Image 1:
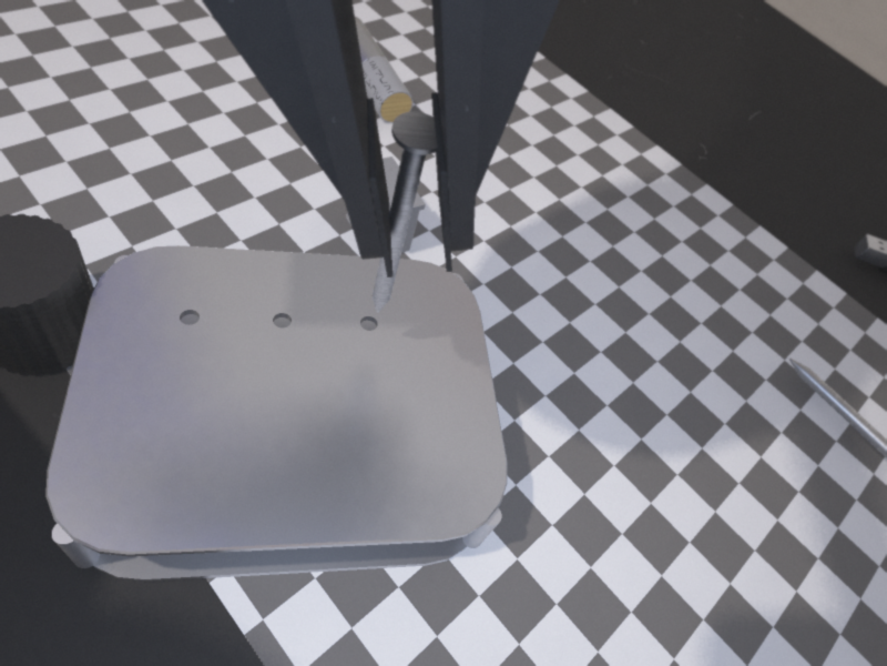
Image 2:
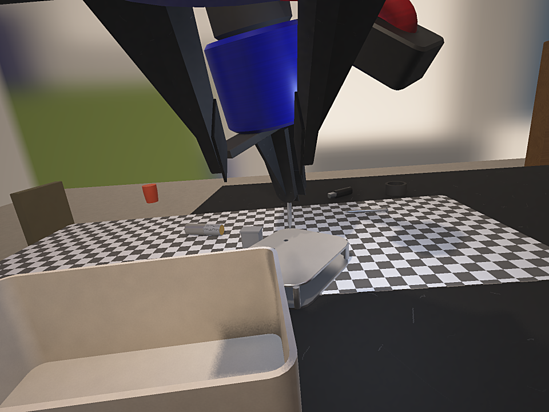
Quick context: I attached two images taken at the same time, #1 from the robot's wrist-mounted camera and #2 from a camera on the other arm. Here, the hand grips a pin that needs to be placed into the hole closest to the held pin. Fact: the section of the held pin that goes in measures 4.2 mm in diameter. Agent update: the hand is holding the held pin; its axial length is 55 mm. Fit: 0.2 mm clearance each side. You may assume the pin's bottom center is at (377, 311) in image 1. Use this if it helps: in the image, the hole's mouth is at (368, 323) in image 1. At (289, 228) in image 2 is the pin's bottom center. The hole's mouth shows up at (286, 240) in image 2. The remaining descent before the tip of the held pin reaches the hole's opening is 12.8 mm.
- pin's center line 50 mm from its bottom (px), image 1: (413, 154)
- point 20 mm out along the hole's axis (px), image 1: (379, 274)
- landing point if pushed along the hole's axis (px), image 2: (290, 241)
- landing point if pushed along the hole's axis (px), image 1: (371, 341)

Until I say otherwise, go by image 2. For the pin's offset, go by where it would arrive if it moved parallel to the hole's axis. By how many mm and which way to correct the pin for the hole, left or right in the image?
4.7 mm left

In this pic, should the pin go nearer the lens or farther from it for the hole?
Farther

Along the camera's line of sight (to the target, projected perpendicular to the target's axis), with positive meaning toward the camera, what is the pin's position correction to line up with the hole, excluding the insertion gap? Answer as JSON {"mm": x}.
{"mm": -3.0}

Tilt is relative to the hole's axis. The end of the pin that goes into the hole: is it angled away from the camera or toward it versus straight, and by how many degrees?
Away from the camera, 2°

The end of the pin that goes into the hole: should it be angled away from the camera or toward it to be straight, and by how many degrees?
Toward the camera, 2°

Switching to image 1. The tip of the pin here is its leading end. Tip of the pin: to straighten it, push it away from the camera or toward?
Toward

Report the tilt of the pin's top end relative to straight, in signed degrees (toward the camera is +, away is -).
+3°
